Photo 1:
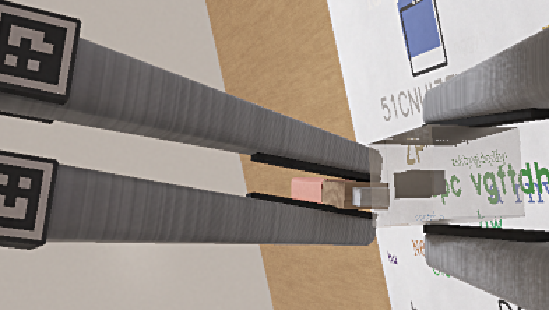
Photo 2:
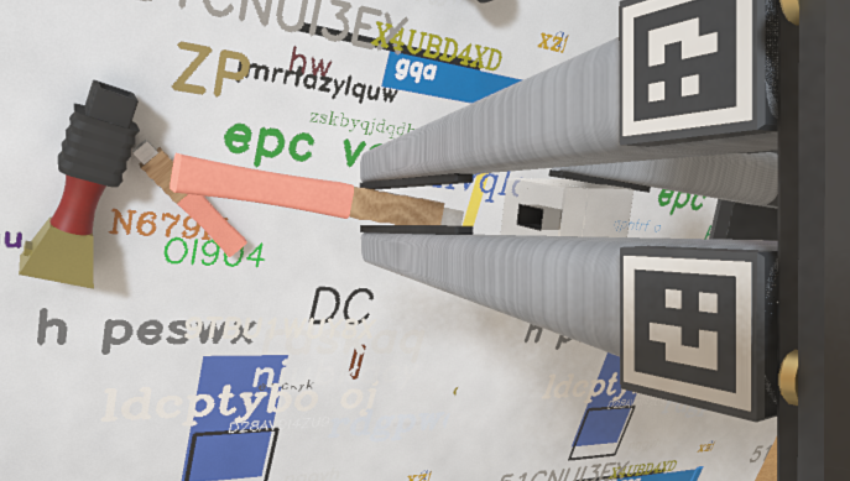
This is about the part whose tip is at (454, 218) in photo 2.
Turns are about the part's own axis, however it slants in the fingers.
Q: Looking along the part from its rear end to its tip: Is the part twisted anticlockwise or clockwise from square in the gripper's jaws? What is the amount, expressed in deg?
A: 7 degrees clockwise
